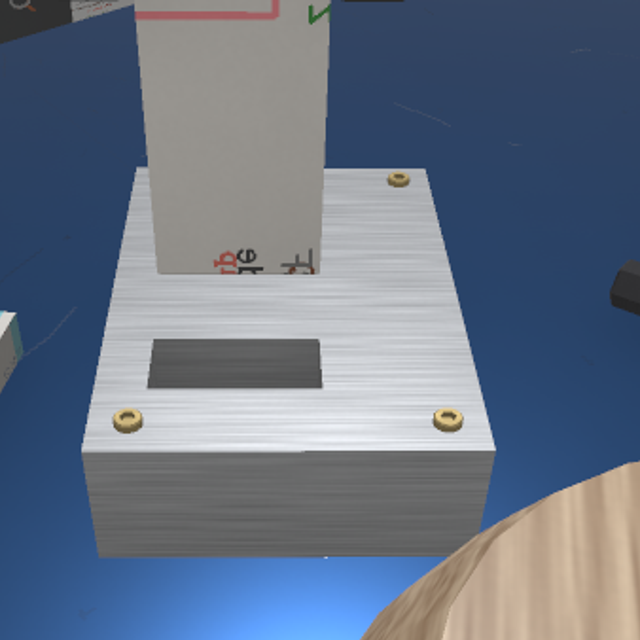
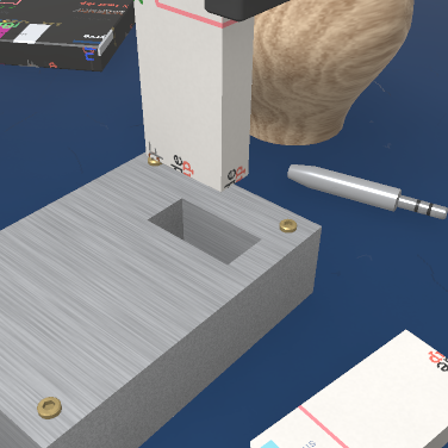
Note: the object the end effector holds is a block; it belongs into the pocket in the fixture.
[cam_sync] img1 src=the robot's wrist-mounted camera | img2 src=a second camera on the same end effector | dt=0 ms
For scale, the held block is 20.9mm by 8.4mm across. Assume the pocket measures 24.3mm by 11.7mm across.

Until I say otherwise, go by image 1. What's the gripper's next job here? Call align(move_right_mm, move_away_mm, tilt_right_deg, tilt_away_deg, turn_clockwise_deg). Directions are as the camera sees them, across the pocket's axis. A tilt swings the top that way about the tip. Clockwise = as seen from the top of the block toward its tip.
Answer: align(-0.8, -1.0, 0, 0, 0)
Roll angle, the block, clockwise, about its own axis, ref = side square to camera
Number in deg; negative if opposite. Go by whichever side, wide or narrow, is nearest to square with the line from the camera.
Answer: 2
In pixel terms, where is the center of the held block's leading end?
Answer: (239, 259)
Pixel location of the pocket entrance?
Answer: (235, 363)
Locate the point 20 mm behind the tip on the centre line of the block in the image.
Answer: (236, 113)
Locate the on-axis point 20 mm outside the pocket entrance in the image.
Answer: (232, 239)
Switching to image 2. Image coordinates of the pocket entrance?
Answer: (203, 229)
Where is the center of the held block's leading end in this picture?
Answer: (196, 167)
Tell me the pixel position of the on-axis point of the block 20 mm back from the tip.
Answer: (194, 74)
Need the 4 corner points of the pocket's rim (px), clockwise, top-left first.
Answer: (146, 219), (182, 198), (261, 239), (227, 265)
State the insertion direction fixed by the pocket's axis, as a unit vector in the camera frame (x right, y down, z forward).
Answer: [-0.01, 0.74, 0.67]
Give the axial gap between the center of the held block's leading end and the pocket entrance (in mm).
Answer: 16.5 mm
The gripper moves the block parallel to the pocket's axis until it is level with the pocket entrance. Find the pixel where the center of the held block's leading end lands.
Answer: (197, 230)
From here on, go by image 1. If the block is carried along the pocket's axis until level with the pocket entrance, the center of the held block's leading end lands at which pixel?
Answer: (241, 359)
